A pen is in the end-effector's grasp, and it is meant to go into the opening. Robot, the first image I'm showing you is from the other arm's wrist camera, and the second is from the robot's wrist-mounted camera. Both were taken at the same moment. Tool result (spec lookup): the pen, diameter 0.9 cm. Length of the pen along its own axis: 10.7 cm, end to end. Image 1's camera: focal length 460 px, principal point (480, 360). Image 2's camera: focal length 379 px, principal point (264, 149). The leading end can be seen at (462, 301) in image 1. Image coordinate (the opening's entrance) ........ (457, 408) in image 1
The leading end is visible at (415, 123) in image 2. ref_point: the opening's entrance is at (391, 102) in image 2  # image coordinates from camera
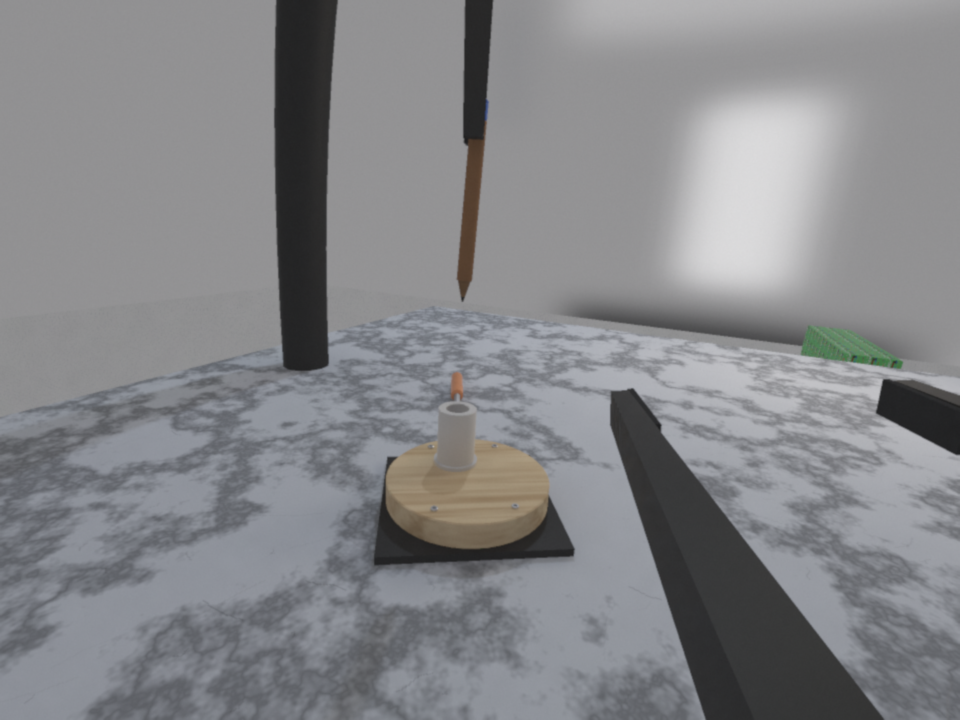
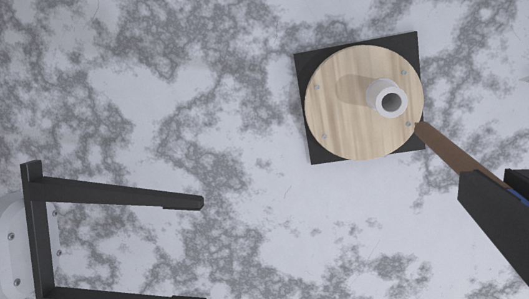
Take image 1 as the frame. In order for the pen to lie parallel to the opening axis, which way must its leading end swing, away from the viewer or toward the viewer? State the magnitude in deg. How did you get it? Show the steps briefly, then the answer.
If it were straight, the pen would be seen about 81° from end-on
It's seen about 83° from end-on
Its tail end leans 83 - 81 = 2° away from the viewer, so its leading end points toward the viewer
Answer: 2 degrees away

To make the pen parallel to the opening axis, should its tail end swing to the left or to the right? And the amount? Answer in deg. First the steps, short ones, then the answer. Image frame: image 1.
Leading end at (462, 301)
50 mm back along its center line: (470, 212)
If it were straight, that would be at (466, 211)
The difference has a component of 4.1 px to the right
At about 1.81 px/mm, that's 4.1 / 1.81 = 2.3 mm
Its tail end leans asin(2.3 / 50) = 3° that way, so its leading end points to the left
Answer: 3 degrees left
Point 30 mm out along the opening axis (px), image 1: (459, 361)
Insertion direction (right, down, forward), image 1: [-0.05, 0.96, 0.28]
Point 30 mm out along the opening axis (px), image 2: (400, 110)
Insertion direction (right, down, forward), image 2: [0.11, -0.30, 0.95]
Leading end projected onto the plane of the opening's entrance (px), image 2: (391, 102)
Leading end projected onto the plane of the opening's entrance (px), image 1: (457, 408)
